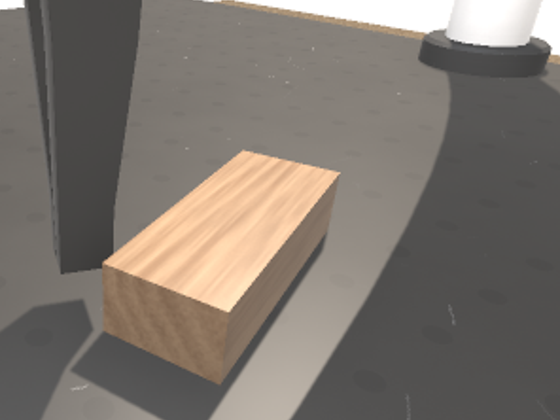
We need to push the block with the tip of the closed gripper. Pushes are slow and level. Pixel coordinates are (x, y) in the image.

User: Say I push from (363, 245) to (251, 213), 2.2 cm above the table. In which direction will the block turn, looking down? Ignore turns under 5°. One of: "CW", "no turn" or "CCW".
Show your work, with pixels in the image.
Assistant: In the image, it goes mostly left.
The center of mass is at (233, 243). Projected to the push's height, it's at (236, 221).
The push's line passes above the center of mass.
Pushing left, above the center of mass, turns it counterclockwise.
Answer: CCW
